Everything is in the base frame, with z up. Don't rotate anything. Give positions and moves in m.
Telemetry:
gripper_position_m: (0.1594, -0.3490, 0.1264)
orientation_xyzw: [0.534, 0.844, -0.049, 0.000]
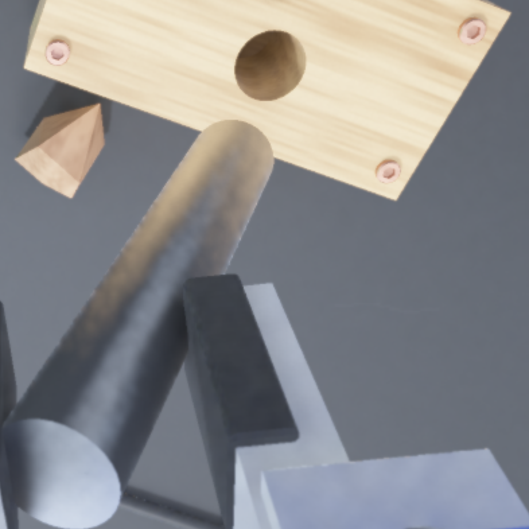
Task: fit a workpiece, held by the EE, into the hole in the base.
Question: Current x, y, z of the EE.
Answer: (0.1594, -0.3490, 0.1264)

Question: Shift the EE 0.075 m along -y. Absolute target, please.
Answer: (0.1594, -0.4240, 0.1264)
